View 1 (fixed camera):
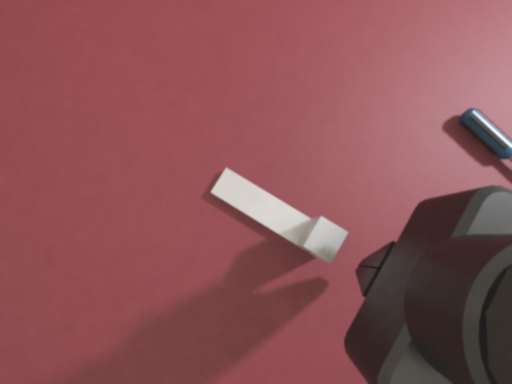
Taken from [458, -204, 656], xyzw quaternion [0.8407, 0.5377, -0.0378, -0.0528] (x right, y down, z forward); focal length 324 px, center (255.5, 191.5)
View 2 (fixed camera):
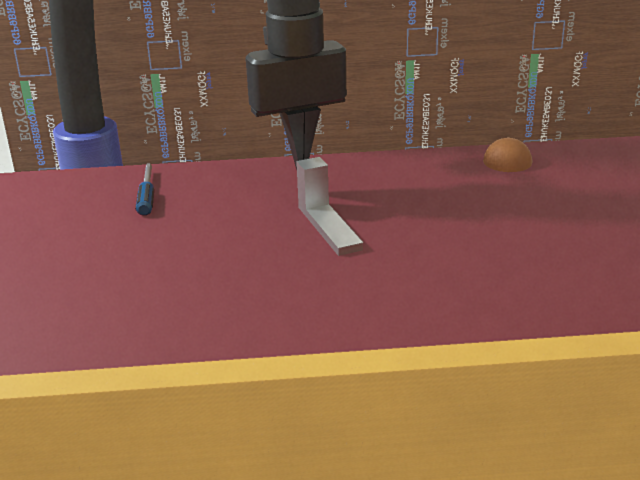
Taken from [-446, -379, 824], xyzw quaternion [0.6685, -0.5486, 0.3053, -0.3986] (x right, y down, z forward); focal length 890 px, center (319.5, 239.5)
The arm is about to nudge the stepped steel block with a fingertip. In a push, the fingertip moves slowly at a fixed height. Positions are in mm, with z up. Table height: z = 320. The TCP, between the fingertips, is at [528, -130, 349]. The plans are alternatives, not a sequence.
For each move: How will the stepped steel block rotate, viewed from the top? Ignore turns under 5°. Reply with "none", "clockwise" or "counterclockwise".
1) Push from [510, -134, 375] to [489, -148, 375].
none
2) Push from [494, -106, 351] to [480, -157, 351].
clockwise
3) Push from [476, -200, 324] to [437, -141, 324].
clockwise
